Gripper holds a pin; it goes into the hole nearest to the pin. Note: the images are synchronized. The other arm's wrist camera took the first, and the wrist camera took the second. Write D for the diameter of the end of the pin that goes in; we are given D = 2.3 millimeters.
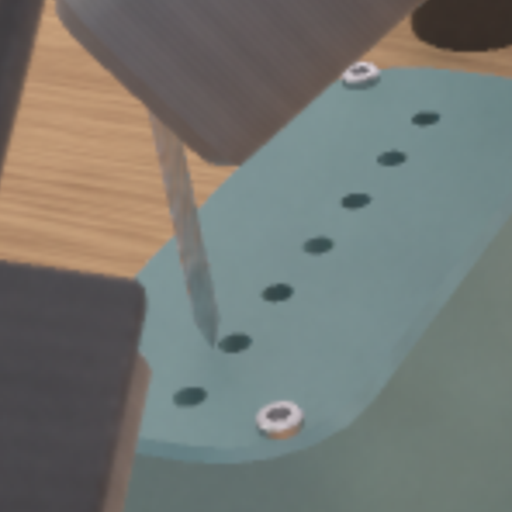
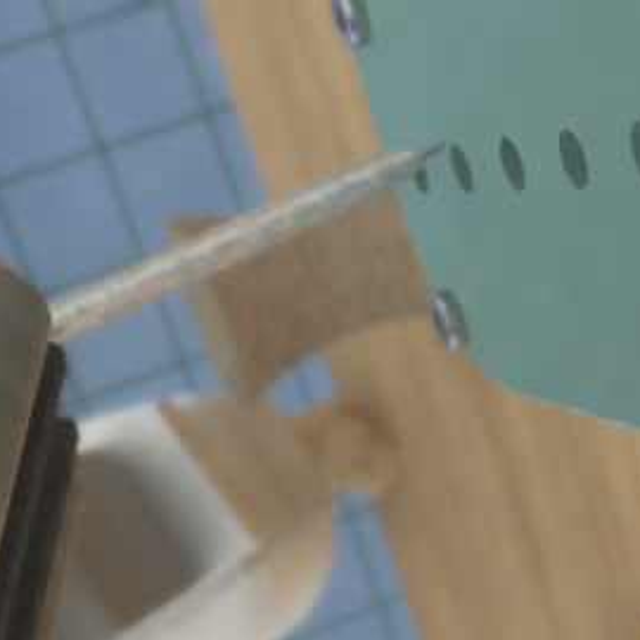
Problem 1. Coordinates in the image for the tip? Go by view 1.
(212, 347)
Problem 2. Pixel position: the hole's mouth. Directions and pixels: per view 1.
(235, 343)
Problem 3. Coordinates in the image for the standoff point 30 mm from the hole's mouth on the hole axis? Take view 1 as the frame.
(170, 43)
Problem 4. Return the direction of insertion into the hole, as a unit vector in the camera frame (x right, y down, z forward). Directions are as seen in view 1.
[0.04, 0.79, 0.61]
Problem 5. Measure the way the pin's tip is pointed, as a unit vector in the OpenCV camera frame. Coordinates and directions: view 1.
[-0.02, 0.69, 0.72]
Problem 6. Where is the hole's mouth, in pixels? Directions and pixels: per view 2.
(461, 168)
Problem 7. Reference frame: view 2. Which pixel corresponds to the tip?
(444, 144)
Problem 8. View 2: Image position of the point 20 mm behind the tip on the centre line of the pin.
(139, 284)
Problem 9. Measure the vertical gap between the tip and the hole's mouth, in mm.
0.2 mm
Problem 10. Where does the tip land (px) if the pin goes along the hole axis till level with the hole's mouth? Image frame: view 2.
(446, 143)
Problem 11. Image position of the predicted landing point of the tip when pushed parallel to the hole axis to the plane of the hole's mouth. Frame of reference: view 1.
(213, 348)
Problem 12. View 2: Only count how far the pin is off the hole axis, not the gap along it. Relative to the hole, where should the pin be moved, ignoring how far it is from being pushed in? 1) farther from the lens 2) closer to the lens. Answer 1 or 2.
2
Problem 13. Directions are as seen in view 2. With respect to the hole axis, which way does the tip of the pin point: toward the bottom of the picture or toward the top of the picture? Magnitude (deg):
up, 5°
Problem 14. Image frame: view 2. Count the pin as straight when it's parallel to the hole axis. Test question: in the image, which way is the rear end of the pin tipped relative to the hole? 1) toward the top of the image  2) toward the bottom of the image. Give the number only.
2
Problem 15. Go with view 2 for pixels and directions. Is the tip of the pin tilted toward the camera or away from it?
toward
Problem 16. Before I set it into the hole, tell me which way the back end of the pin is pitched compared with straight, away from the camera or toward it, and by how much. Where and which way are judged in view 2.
Away from the camera by 8°
